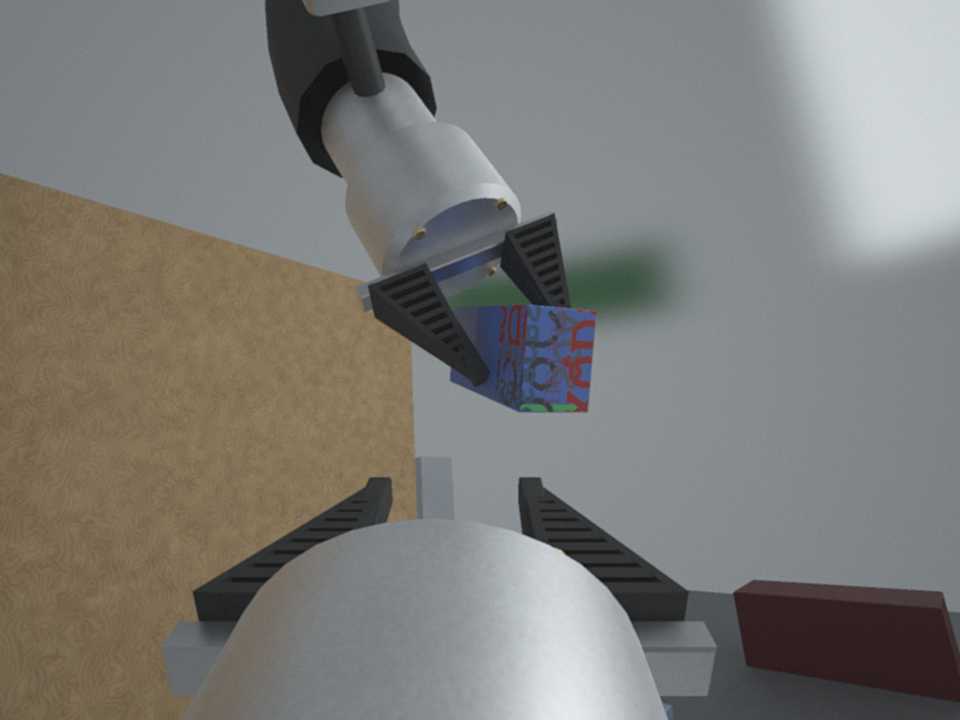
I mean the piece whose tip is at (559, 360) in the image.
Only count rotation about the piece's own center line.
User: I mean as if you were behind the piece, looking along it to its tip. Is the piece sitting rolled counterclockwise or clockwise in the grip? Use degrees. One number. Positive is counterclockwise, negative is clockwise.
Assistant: 26.3
